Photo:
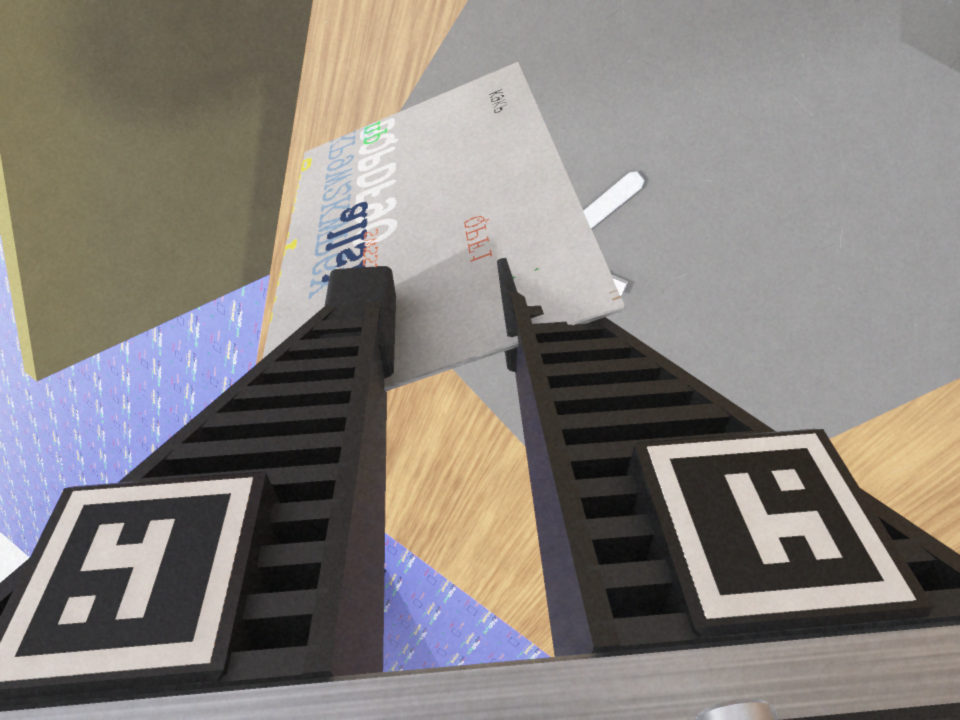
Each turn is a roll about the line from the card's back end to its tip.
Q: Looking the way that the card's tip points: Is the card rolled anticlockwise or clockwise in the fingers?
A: anticlockwise

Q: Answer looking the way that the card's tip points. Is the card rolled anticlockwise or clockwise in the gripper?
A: anticlockwise
